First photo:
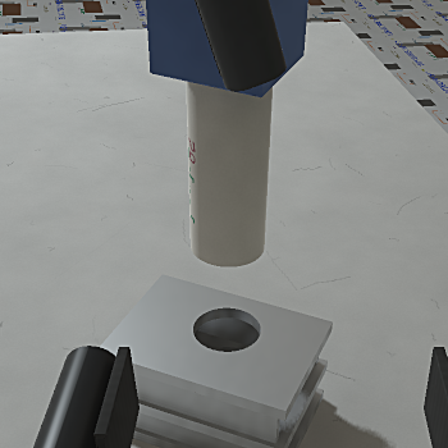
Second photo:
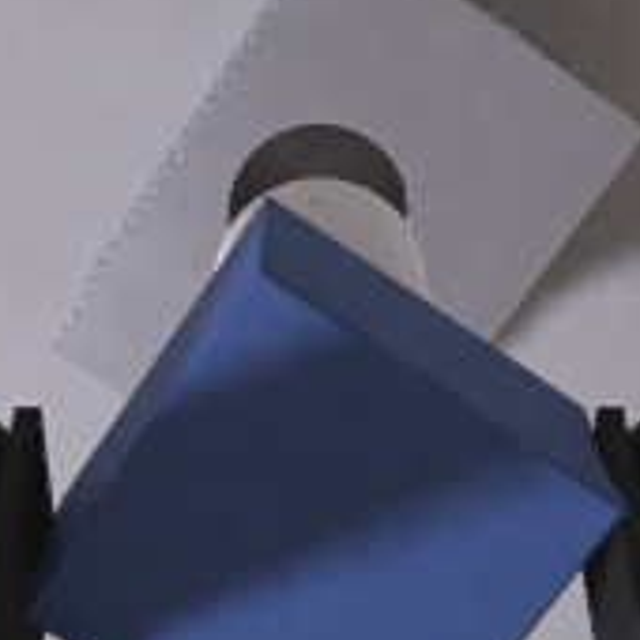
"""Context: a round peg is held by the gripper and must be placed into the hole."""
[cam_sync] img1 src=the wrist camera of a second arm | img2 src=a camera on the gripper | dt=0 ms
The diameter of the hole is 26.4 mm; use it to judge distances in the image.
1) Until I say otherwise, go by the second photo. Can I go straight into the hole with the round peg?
Yes. It's lined up and straight, so push it straight in.
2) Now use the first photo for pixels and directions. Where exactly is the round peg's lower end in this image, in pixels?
(227,245)
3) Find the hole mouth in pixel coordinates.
(227,329)
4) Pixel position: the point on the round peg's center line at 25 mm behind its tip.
(228,181)
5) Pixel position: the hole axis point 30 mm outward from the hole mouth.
(227,265)
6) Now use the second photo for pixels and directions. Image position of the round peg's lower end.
(319,282)
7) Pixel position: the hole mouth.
(318,215)
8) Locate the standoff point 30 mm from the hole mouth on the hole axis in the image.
(318,265)
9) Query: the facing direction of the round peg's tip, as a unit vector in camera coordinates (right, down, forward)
[0.00, -0.34, 0.94]
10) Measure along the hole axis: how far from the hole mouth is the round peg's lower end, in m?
0.0387 m
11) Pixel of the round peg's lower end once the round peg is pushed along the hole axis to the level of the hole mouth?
(319,214)
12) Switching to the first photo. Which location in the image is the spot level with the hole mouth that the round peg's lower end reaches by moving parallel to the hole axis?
(227,329)
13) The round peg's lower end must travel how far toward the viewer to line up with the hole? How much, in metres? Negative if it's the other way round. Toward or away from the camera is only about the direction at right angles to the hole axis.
-0.0001
